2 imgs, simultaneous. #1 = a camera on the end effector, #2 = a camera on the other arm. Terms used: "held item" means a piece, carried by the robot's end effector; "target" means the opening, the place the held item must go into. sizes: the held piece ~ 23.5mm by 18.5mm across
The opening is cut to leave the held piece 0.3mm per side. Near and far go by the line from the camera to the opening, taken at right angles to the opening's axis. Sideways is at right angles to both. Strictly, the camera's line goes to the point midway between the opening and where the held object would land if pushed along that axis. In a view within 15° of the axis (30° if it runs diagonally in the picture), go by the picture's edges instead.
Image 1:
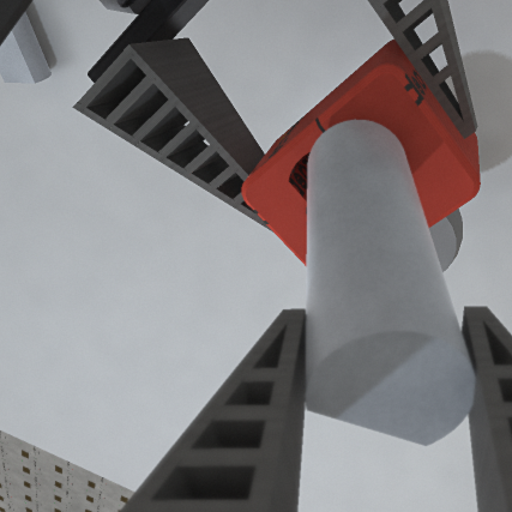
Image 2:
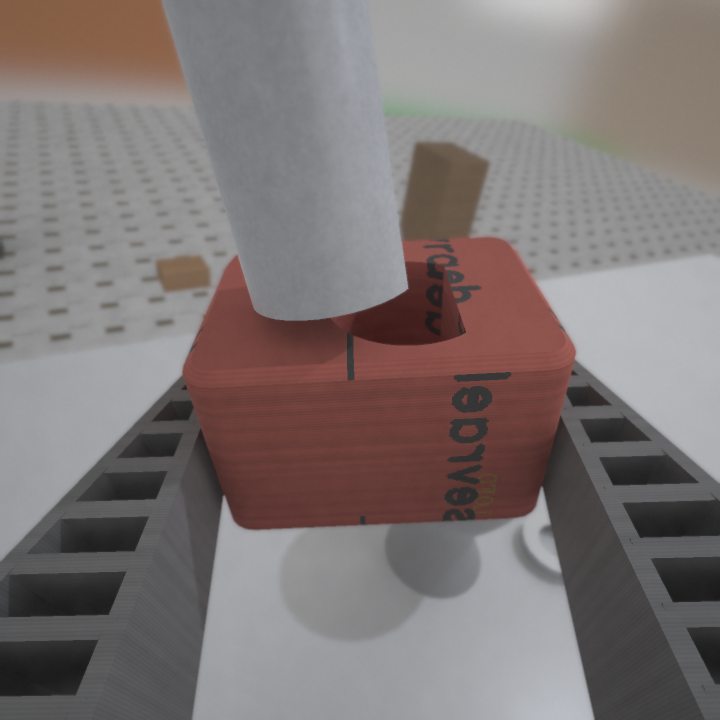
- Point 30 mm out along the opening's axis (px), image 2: (407, 67)
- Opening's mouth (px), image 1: (334, 194)
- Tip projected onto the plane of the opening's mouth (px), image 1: (359, 163)
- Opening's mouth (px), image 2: (406, 298)
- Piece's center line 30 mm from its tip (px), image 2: (281, 35)
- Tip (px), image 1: (357, 169)
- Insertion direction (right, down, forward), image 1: [0.13, -0.58, 0.80]
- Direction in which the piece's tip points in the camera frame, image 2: [0.18, 0.87, 0.46]
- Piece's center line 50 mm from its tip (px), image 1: (375, 289)
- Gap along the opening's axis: 4.2 mm
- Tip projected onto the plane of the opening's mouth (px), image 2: (337, 310)

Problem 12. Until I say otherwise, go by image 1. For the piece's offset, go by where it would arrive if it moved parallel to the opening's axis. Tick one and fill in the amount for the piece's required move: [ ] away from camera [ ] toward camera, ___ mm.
Away from camera, 10.3 mm

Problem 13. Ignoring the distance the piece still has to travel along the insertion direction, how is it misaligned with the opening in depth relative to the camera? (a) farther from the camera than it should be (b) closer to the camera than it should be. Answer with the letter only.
b
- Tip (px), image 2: (334, 284)

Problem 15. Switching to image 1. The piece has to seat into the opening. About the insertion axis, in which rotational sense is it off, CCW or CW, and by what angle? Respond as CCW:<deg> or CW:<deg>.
CCW:23

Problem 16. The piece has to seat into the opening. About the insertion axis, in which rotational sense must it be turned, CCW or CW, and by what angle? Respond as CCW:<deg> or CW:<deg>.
CW:23

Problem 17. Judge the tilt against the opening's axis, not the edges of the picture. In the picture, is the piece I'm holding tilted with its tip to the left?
Yes

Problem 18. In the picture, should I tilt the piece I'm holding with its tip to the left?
No
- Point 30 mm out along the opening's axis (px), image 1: (310, 251)

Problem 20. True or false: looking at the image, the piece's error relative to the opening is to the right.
True

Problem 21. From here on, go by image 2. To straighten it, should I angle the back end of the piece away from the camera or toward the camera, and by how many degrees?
Toward the camera, 9 degrees

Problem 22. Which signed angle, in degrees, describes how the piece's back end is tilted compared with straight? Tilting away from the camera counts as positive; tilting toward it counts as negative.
+9°

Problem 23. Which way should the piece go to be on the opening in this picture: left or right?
right

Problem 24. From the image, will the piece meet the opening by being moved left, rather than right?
No

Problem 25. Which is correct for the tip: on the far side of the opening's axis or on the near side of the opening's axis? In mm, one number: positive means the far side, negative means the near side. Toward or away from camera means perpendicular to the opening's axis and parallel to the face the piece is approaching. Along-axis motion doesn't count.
-2.5

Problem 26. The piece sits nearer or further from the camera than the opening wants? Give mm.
Nearer, 2.5 mm.
